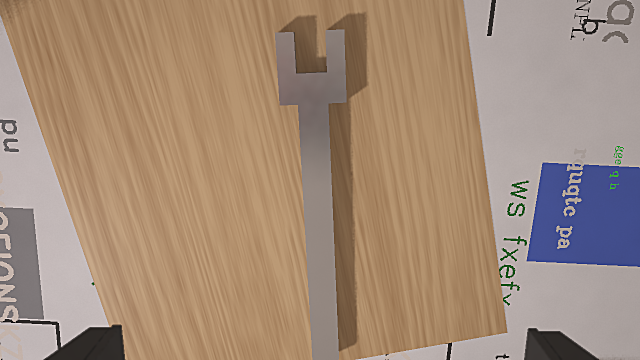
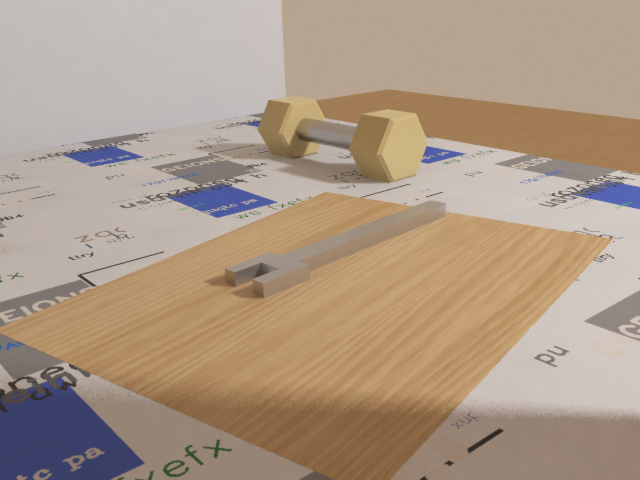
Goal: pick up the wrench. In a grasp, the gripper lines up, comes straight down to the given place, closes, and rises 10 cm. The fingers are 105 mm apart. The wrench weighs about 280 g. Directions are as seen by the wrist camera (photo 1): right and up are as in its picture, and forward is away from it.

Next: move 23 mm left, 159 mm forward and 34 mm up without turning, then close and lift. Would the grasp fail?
No

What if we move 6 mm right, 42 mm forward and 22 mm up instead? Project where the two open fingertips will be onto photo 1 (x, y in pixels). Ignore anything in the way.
(190, 244) and (493, 247)

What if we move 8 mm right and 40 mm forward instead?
(194, 310) and (501, 312)

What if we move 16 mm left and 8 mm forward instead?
(79, 339) and (455, 343)

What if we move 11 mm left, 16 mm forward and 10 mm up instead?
(109, 296) and (465, 299)

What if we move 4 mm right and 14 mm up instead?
(138, 297) and (537, 301)

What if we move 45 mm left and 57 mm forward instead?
(63, 298) and (342, 301)
